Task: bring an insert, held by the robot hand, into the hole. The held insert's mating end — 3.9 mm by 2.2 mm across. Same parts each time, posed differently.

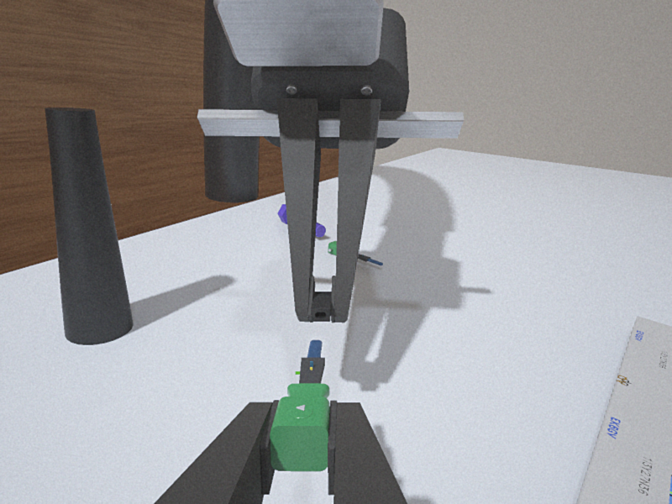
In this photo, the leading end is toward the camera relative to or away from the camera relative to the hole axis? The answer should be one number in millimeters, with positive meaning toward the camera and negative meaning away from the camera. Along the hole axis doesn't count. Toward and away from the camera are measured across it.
0.0

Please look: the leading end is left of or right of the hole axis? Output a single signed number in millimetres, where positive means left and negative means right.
0.0

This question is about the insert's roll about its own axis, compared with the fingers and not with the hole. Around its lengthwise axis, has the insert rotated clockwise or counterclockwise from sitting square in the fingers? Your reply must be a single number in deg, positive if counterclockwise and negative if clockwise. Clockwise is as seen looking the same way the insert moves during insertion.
0

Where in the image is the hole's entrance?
(320, 315)

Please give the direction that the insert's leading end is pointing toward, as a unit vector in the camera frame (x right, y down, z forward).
[0.02, -0.18, 0.98]

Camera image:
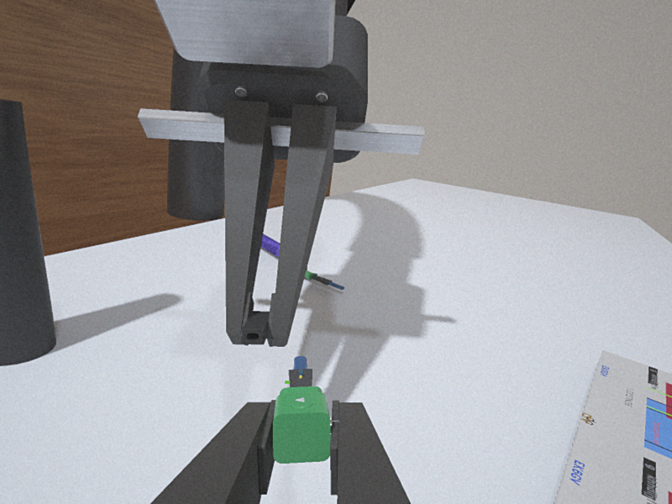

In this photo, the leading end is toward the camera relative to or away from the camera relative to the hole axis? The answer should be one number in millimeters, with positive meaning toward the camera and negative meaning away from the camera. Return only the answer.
-0.4

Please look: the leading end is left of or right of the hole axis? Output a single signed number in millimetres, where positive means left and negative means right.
-16.5

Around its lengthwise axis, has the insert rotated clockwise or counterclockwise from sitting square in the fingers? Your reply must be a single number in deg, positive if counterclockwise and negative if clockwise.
0

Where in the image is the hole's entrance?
(252, 336)

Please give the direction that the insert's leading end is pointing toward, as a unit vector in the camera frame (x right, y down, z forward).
[-0.09, -0.04, 1.00]

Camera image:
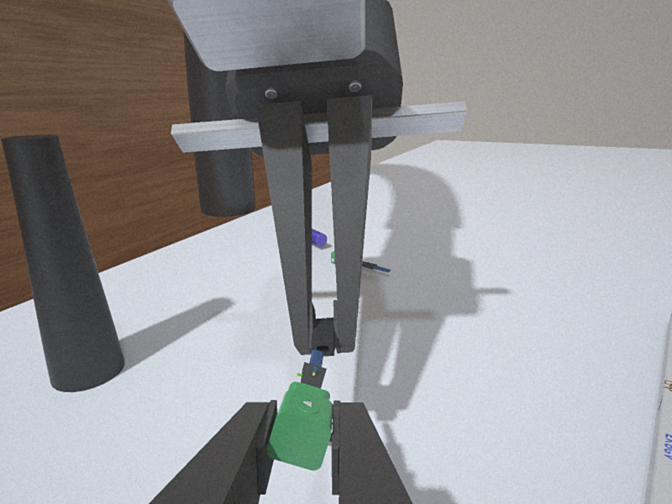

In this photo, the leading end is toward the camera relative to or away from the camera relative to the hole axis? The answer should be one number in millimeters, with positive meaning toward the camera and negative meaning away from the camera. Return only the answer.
0.0

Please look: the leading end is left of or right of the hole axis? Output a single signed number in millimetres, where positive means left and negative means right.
1.4

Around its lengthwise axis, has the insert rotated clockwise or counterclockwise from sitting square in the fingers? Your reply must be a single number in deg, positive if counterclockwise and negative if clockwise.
-16

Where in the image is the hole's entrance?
(322, 349)

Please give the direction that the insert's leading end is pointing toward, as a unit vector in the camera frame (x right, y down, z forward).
[0.03, -0.09, 1.00]

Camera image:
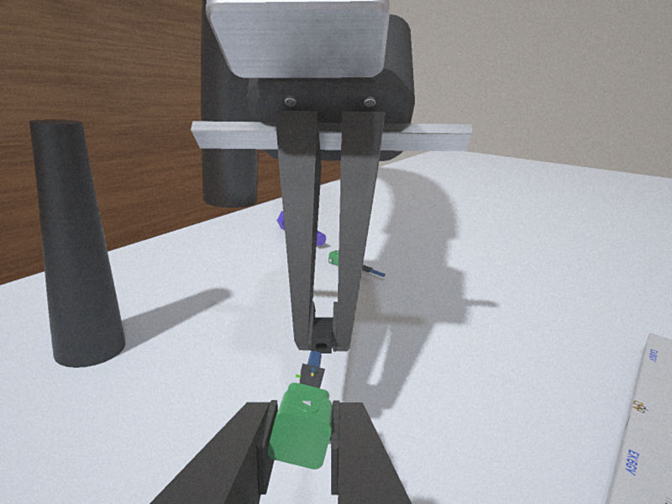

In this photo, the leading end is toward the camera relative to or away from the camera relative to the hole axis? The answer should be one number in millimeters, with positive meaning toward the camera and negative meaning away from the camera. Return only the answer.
3.3

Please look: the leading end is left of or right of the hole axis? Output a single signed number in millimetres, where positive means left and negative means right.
1.5

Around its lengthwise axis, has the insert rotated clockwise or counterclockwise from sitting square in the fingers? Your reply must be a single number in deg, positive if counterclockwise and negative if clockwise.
-14

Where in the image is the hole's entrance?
(321, 346)

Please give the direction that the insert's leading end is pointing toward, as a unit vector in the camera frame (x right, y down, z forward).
[0.01, -0.08, 1.00]

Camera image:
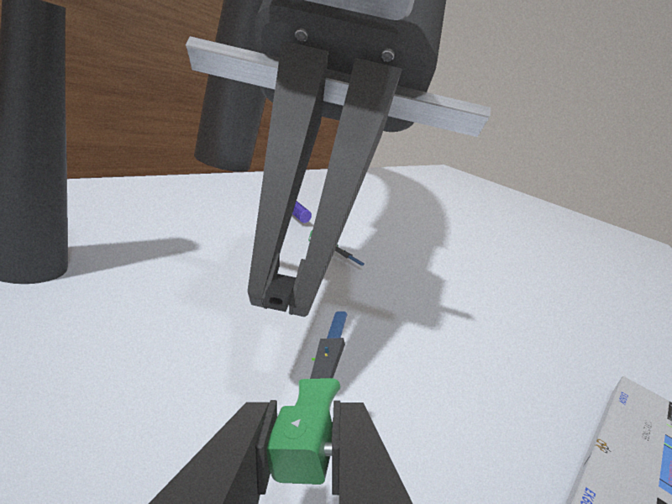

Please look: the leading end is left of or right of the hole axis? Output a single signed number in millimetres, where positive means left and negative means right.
-19.8

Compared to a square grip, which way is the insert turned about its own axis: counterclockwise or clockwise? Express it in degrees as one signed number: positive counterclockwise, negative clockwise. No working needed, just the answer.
11

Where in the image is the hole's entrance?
(275, 301)

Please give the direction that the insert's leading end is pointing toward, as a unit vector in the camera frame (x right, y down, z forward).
[0.18, -0.44, 0.88]
